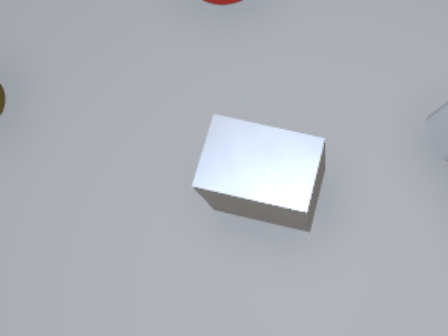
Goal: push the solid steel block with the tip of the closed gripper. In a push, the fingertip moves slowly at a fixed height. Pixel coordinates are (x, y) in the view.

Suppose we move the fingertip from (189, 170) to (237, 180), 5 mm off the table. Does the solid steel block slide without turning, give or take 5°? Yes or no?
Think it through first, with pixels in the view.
In the view, it goes mostly right.
The center of mass is at (265, 177). Projected to the push's height, it's at (269, 188).
The push's line passes through the center of mass.
Pushing right, through the center of mass, slides it with almost no turn.
Answer: Yes
